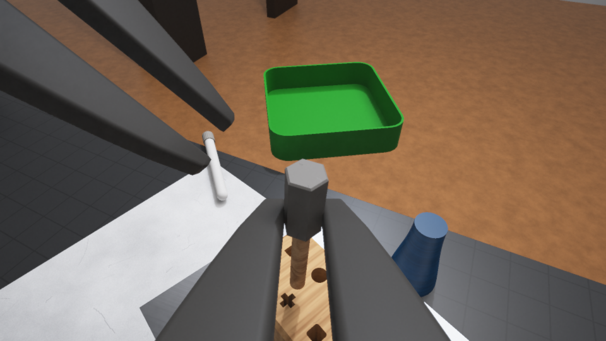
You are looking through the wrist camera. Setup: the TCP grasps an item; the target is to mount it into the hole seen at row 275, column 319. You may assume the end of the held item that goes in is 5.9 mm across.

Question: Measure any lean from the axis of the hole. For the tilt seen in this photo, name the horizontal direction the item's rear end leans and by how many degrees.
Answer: Right, 3°
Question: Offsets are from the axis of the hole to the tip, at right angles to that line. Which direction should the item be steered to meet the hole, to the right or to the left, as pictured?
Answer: It should be steered to the right.
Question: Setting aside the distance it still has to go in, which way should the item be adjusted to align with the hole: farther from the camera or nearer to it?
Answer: Farther
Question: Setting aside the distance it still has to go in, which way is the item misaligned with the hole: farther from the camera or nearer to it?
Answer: Nearer
